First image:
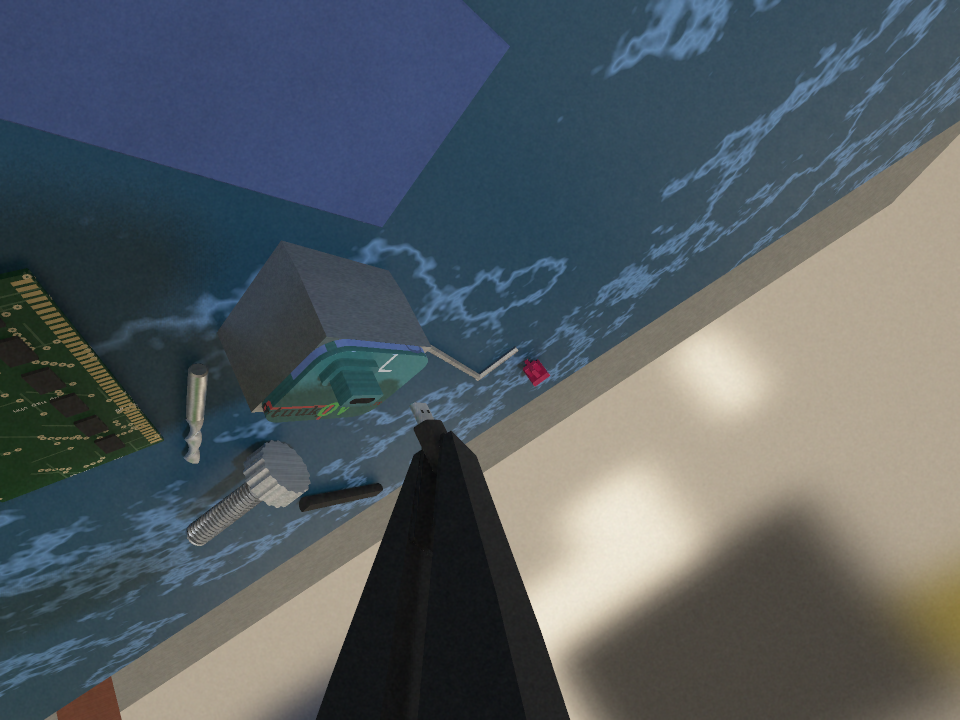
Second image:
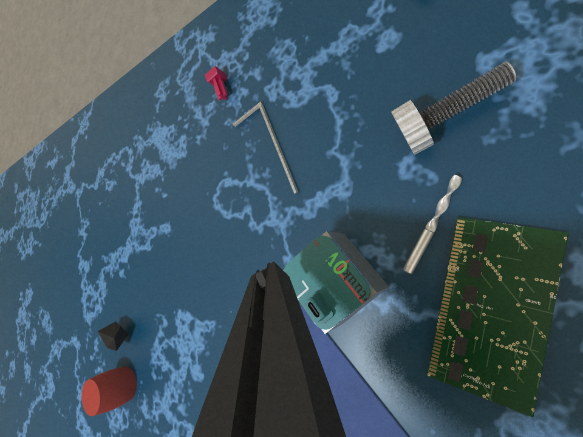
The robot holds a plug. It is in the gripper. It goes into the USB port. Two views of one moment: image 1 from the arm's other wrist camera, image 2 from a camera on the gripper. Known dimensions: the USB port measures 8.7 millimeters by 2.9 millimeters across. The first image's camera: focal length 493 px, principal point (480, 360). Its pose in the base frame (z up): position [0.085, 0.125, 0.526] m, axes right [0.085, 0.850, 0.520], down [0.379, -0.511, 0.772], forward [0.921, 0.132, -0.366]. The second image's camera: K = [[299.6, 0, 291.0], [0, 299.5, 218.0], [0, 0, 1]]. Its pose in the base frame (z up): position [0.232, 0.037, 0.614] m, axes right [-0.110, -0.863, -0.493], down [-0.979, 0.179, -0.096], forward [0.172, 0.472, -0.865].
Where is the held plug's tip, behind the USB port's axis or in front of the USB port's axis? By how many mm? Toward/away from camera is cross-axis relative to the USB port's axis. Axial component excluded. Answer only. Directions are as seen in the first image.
15.7 mm behind
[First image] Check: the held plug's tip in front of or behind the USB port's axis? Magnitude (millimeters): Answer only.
15.7 mm behind
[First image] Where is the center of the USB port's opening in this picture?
(362, 400)
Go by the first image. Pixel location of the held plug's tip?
(417, 404)
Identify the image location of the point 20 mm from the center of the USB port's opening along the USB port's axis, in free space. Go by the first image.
(391, 466)
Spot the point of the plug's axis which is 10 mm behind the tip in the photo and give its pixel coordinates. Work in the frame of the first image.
(431, 432)
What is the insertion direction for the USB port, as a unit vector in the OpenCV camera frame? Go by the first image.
[-0.46, -0.83, 0.33]
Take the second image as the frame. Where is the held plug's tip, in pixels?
(287, 278)
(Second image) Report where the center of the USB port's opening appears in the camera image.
(313, 309)
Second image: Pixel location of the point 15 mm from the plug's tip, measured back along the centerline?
(274, 279)
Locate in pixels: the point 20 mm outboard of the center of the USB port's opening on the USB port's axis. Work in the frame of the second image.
(297, 314)
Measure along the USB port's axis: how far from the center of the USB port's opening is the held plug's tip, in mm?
2.6 mm
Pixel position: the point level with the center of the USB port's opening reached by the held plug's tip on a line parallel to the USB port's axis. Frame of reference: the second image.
(289, 278)
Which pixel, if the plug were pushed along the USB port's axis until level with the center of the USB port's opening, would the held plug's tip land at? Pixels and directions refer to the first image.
(414, 397)
